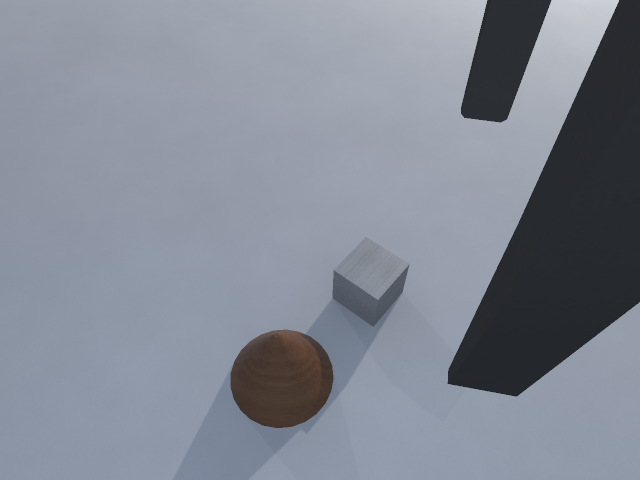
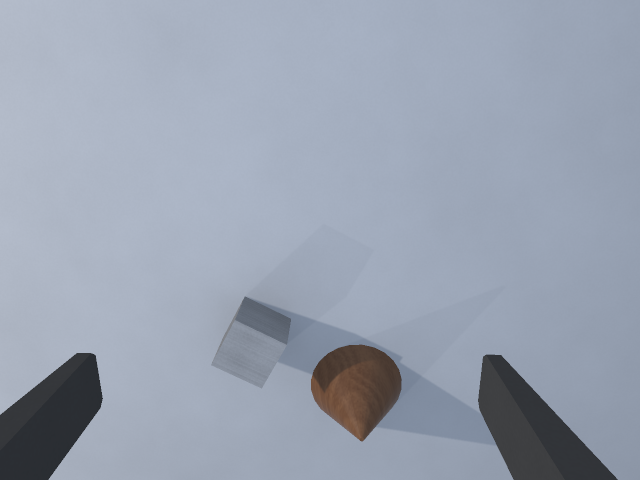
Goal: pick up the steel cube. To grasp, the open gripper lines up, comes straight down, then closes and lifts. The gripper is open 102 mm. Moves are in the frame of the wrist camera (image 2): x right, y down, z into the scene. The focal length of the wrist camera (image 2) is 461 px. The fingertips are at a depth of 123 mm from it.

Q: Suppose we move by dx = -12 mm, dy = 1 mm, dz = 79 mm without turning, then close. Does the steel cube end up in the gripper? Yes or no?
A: Yes

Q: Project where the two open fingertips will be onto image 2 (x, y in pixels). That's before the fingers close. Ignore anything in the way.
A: (158, 326) and (389, 327)

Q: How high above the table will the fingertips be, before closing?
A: 14 mm

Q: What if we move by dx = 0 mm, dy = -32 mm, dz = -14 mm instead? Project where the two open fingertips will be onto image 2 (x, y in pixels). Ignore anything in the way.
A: (71, 262) and (501, 262)

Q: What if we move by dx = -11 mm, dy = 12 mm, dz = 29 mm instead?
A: (108, 386) and (417, 388)

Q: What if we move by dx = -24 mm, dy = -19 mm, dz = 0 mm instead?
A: (8, 307) and (388, 308)
